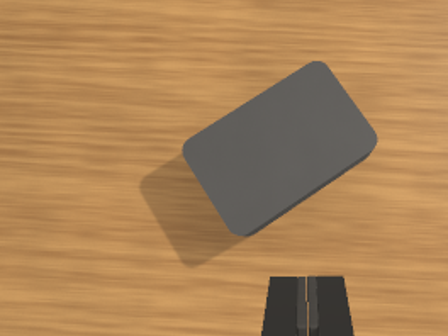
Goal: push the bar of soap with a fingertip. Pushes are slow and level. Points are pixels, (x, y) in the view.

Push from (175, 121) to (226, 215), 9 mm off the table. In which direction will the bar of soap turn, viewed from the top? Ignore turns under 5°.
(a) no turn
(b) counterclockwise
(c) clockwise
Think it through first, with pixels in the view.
In the view, it goes mostly down.
The center of mass is at (281, 149).
The push's line passes left of the center of mass.
Pushing down, left of the center of mass, turns it counterclockwise.
Answer: b
